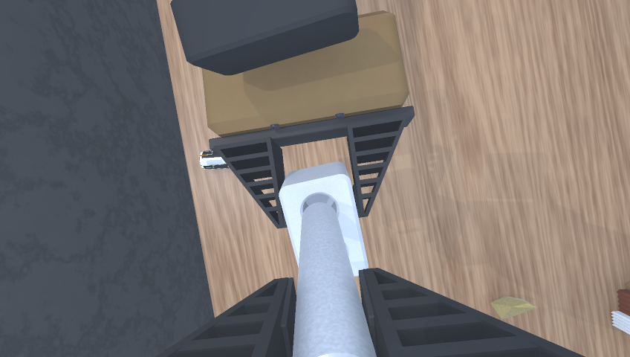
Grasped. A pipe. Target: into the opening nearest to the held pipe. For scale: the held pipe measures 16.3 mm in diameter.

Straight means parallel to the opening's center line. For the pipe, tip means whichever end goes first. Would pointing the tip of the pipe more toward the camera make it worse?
No
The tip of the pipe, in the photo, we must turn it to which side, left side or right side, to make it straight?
right
